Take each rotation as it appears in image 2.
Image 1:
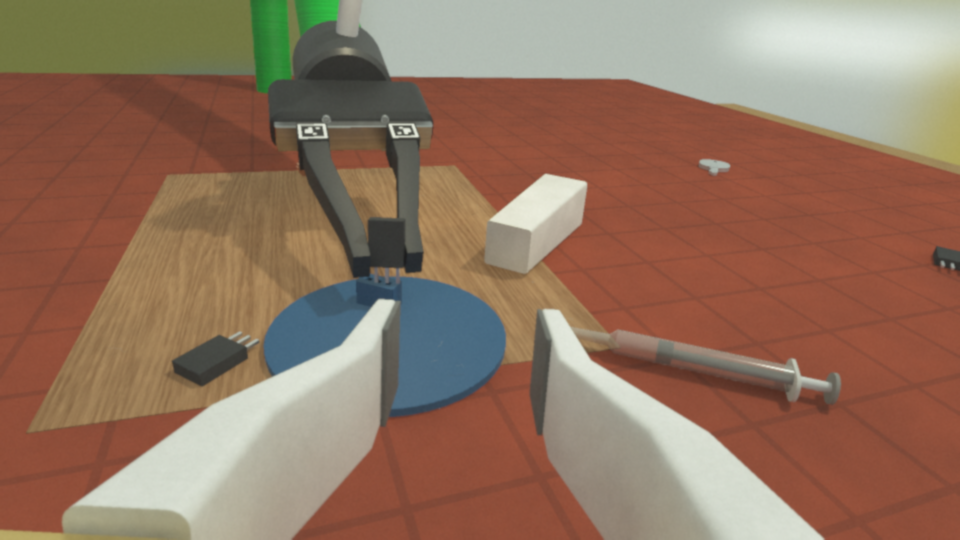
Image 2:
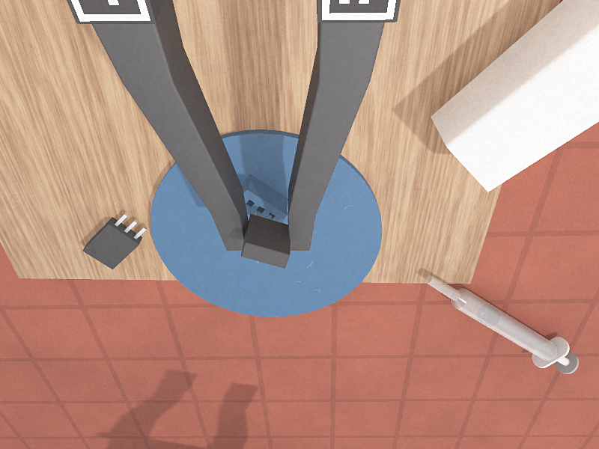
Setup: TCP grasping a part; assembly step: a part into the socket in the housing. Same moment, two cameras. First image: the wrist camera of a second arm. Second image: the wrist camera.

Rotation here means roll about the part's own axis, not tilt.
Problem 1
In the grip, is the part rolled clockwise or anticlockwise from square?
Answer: clockwise

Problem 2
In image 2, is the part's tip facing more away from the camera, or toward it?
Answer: away

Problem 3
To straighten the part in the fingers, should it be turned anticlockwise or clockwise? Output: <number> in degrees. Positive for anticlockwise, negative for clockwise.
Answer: +19
